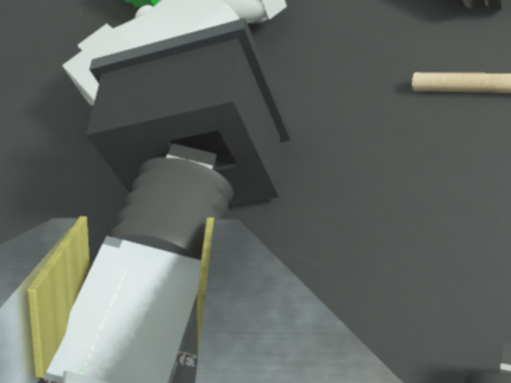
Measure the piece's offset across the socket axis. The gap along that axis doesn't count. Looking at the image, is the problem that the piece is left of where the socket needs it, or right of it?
It's left of it.

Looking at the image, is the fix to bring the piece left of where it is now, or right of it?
The fix is to bring it right.

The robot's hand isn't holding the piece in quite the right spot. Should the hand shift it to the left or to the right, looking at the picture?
It should shift it to the right.

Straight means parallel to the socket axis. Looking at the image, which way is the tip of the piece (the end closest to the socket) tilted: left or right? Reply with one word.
right

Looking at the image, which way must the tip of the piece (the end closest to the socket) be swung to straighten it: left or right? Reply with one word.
left

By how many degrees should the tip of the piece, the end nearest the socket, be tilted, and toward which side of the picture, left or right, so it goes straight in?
11° to the left

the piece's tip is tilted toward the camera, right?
no

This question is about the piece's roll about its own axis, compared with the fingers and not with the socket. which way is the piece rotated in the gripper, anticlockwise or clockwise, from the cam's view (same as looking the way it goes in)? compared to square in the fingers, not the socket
clockwise

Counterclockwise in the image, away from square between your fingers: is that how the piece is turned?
No

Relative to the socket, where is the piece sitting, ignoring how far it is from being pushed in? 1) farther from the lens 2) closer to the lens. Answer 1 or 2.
1

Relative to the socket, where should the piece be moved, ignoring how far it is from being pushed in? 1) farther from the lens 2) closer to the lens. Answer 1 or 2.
2

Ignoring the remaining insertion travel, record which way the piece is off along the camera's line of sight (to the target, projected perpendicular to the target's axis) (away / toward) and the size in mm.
Away, 1.8 mm

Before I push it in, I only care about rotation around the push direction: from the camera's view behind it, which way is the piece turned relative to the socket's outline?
Clockwise

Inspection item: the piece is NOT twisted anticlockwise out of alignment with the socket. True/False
True
